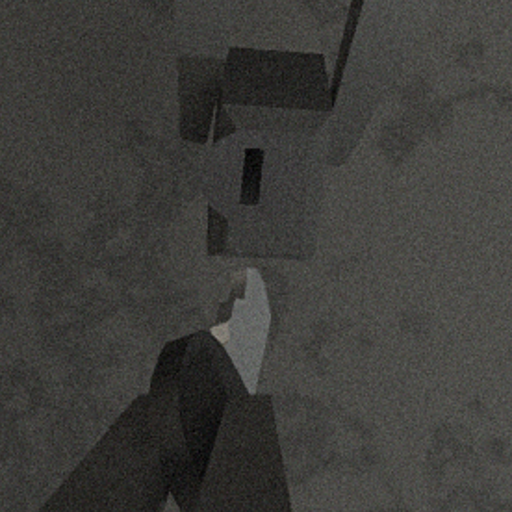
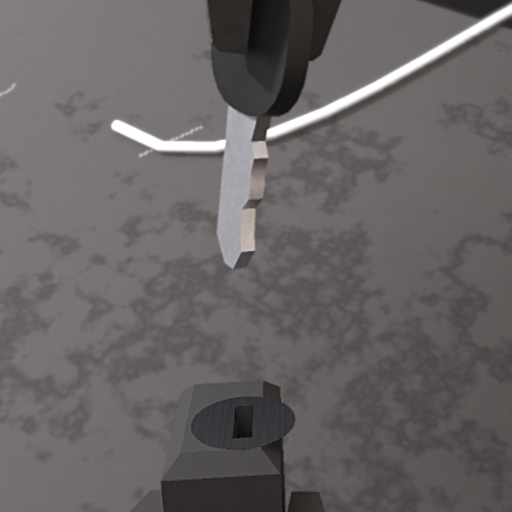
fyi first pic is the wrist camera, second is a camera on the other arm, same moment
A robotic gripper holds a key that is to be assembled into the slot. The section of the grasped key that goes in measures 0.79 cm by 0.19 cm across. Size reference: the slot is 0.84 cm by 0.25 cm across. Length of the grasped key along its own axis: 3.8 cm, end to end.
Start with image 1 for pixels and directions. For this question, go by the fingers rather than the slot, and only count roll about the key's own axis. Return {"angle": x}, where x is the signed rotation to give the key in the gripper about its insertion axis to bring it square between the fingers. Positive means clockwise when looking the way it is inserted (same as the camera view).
{"angle": 22}

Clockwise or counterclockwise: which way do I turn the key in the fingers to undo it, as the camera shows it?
clockwise

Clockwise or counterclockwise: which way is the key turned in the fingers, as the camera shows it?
counterclockwise

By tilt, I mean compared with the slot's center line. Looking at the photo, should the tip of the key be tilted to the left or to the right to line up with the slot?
To the left.

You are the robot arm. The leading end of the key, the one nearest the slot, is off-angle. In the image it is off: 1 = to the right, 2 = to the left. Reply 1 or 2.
1

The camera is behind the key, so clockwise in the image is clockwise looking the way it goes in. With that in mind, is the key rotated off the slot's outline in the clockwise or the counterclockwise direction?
It's rotated off in the counterclockwise direction.

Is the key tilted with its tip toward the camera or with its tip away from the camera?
It's tilted 4° with its tip away from the camera.

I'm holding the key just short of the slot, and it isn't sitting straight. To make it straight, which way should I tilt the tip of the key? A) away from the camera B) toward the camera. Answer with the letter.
B

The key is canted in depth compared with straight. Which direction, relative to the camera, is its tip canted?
Away from the camera

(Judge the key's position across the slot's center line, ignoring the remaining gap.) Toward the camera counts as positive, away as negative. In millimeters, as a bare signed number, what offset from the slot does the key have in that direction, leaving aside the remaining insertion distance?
-1.3

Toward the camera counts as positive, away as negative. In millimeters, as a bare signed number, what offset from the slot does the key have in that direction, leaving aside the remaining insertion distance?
-1.3
